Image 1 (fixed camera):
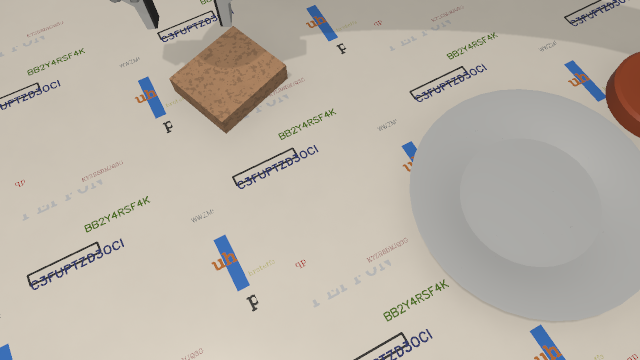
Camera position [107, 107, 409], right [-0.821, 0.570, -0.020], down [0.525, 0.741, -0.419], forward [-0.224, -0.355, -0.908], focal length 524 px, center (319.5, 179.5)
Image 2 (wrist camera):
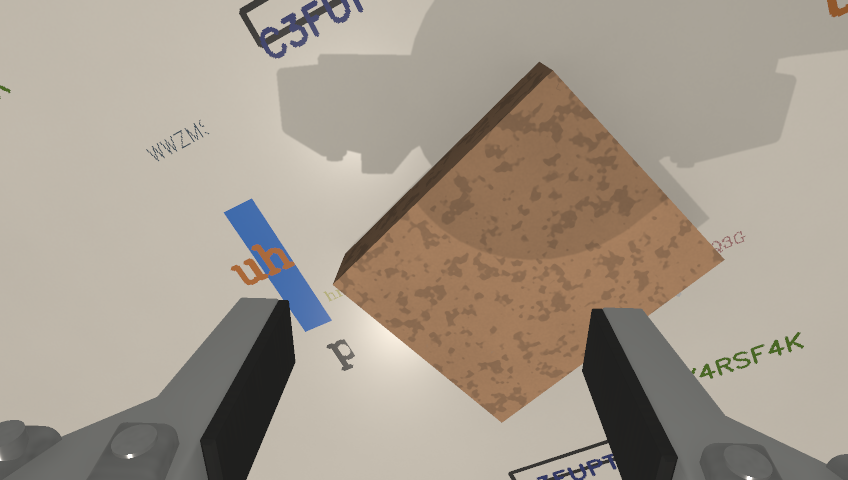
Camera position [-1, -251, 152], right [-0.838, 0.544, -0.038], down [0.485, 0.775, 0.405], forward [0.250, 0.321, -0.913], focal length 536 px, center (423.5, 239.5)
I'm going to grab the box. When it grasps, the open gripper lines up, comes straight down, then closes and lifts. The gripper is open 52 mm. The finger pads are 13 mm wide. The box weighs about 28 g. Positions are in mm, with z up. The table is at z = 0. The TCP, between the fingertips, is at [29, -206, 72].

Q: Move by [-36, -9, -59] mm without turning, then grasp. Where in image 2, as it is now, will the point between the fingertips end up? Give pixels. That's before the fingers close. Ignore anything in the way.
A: [540, 117]

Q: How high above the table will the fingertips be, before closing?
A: 12 mm

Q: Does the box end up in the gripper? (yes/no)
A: no

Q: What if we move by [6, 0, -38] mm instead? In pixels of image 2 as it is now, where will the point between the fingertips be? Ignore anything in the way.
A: [419, 258]

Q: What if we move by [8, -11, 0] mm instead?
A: [363, 311]

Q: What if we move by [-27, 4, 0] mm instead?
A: [588, 280]

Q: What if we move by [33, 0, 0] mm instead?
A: [294, 410]

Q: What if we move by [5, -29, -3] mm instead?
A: [319, 211]
